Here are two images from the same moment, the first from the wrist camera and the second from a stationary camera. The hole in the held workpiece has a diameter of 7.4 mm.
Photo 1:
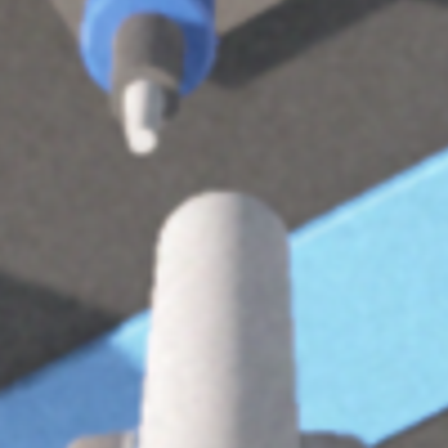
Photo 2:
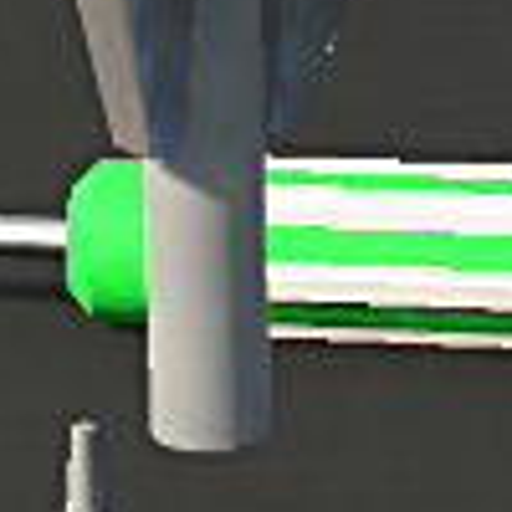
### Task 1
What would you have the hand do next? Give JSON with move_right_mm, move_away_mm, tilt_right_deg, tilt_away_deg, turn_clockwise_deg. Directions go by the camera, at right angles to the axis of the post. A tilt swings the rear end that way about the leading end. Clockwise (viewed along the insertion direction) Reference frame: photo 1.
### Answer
{"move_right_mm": -6.4, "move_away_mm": -8.8, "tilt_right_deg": 1, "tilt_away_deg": 0, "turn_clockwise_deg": 0}
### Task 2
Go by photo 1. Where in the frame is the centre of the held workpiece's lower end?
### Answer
[225, 249]
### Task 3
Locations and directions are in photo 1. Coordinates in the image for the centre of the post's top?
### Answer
[141, 140]
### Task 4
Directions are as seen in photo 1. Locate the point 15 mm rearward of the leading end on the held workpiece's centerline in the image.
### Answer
[222, 350]
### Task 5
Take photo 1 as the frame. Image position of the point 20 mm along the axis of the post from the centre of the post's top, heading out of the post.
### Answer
[131, 266]
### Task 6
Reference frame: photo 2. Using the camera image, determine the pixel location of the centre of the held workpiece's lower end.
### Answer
[212, 432]
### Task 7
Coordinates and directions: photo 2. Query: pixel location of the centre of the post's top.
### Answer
[83, 427]
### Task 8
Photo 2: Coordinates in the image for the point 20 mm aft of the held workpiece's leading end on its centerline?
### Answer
[205, 204]
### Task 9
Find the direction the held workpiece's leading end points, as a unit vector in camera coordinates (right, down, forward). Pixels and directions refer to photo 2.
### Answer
[0.03, 0.94, 0.35]
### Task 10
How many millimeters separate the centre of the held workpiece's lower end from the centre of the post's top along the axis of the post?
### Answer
0.3 mm
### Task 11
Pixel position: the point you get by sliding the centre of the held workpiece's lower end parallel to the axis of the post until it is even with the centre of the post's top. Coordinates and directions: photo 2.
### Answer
[212, 435]
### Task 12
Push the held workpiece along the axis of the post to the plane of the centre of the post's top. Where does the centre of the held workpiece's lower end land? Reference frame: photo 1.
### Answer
[225, 247]
